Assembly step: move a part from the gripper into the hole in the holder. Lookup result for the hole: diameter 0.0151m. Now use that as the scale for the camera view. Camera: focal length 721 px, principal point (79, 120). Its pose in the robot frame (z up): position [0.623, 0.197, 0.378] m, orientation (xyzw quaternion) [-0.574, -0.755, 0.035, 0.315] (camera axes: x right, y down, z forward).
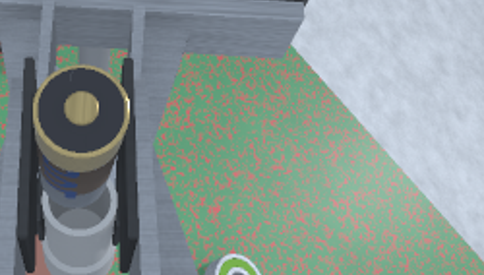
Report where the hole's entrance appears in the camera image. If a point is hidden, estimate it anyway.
(79, 199)
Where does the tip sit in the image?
(74, 175)
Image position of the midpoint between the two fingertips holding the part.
(78, 87)
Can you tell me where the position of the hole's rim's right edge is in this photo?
(110, 199)
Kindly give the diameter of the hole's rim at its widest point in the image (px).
62 px
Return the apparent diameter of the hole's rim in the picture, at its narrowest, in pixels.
59 px
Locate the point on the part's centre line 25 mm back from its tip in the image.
(77, 148)
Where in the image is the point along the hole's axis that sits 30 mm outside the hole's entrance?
(80, 151)
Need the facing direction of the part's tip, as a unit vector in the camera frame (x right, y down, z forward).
[-0.03, 0.26, 0.96]
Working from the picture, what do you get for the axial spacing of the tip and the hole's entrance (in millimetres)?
21.6 mm
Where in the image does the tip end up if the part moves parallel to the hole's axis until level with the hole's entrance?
(74, 207)
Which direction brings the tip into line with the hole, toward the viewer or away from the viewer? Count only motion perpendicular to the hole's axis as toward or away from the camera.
Away
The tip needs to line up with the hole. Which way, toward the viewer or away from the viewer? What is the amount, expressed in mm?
Away, 2.0 mm
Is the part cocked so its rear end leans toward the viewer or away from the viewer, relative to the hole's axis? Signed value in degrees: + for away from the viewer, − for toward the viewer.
-10
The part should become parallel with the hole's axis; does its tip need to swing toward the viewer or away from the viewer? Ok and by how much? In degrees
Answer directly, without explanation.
Toward, 10 degrees
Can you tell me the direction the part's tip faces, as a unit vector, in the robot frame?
[-0.27, 0.36, -0.89]
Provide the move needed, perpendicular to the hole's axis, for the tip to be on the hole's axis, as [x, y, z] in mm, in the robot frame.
[-2.1, 0.8, 0.6]
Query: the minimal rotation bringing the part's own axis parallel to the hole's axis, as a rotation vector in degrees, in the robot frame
[3, -9, -4]
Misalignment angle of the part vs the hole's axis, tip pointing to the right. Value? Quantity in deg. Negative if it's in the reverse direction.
-1
